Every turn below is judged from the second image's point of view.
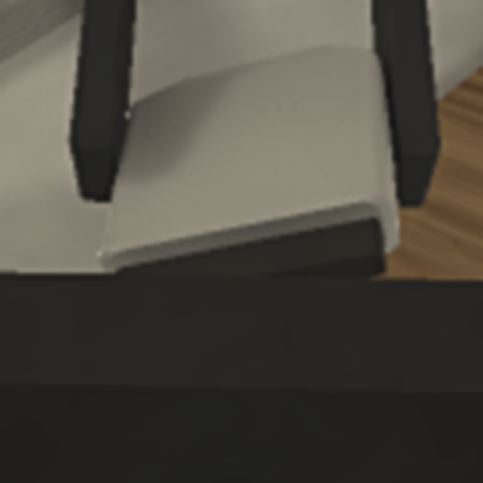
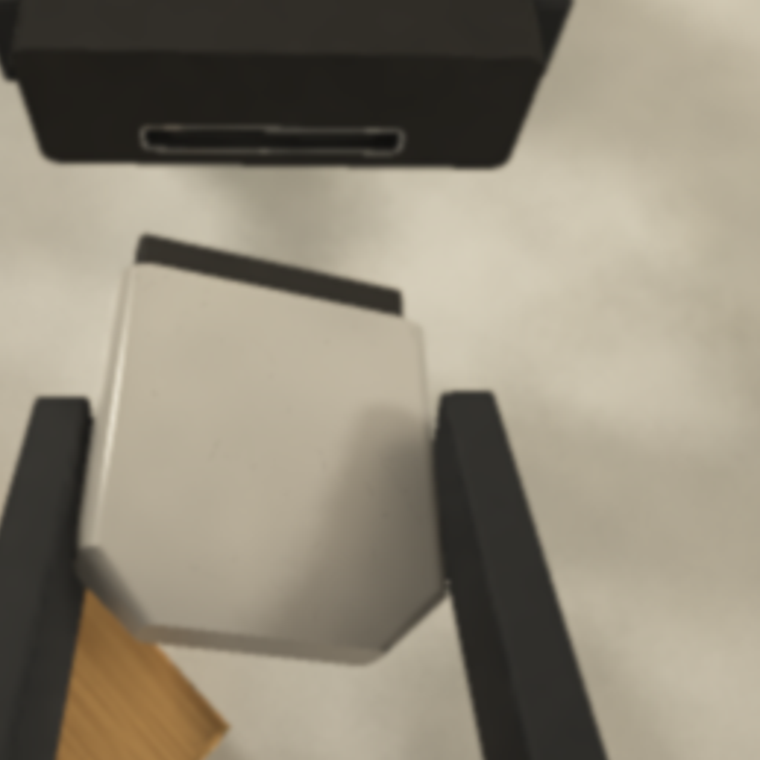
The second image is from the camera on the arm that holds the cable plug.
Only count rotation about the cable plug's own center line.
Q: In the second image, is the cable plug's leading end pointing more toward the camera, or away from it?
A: Away
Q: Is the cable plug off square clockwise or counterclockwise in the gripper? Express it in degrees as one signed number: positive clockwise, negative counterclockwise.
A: 18
